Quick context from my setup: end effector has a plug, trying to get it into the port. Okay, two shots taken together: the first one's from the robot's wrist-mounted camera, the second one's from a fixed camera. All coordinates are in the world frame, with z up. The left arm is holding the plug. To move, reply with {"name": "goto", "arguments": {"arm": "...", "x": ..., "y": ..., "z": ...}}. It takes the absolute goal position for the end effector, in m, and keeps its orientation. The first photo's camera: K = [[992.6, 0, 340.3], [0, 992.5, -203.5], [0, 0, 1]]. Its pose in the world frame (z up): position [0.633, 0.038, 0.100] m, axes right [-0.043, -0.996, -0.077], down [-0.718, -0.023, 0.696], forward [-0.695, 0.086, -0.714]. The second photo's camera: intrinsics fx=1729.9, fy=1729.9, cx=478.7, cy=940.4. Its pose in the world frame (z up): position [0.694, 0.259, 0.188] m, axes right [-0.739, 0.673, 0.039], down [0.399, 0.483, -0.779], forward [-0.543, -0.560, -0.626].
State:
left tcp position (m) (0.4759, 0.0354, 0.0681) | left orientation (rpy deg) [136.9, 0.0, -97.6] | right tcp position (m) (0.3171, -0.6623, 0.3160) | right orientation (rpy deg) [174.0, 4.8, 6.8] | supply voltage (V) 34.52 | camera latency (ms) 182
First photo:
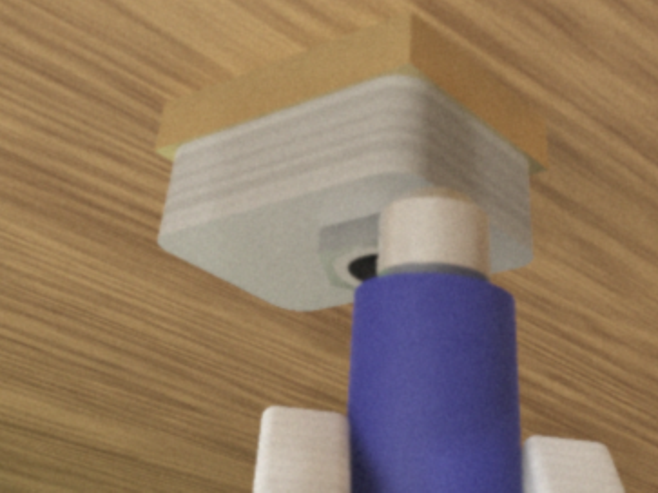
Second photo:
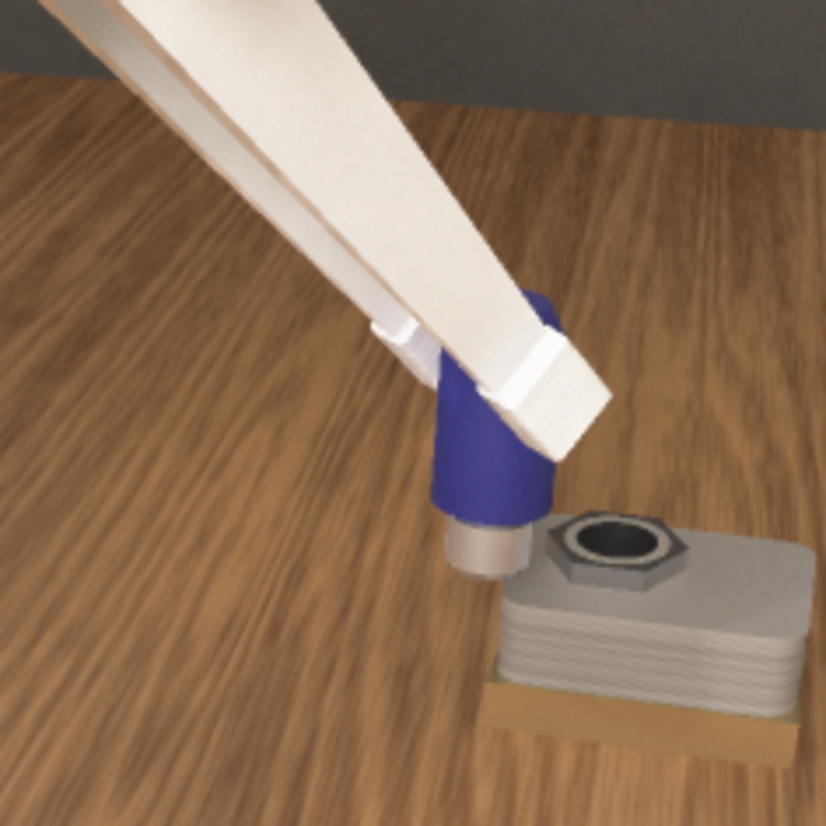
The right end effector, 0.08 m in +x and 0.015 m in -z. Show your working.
Now at (0.3171, -0.6623, 0.3160)
Move by (0.0800, 0.0000, -0.0150)
x: 0.3171 + 0.0800 = 0.3971
y: -0.6623 + 0.0000 = -0.6623
z: 0.3160 - 0.0150 = 0.3010
Answer: {"name": "goto", "arguments": {"arm": "right", "x": 0.3971, "y": -0.6623, "z": 0.3010}}
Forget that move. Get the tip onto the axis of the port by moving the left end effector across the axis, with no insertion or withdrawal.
{"name": "goto", "arguments": {"arm": "left", "x": 0.4453, "y": 0.0418, "z": 0.0681}}
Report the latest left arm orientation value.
[136.9, 0.0, -97.6]
